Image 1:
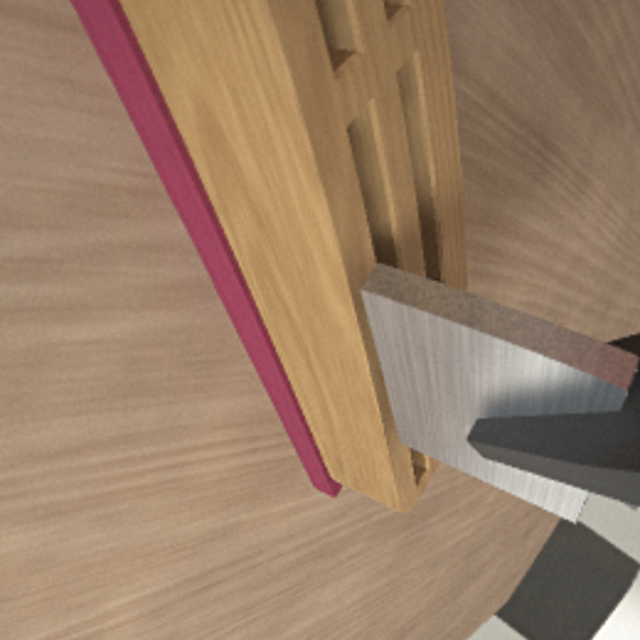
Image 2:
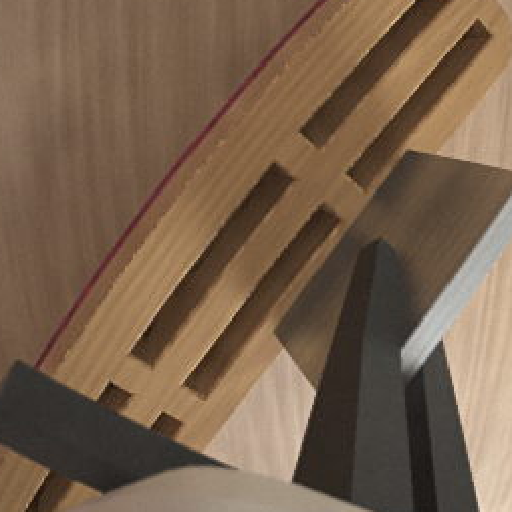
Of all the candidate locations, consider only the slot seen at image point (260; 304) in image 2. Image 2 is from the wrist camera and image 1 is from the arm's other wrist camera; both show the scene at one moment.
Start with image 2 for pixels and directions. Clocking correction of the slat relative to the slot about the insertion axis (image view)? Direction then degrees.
CW 2 deg
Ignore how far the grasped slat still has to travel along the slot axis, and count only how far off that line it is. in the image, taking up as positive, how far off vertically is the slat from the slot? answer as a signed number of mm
+12.3 mm
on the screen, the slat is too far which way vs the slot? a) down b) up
b
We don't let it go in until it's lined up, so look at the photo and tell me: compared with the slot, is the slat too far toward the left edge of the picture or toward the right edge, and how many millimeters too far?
Toward the right edge, 22.6 mm
